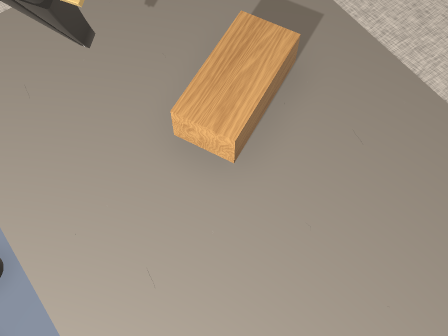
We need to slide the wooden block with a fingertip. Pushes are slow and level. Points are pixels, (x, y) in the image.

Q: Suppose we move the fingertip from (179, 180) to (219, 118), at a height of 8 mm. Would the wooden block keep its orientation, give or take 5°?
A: Yes
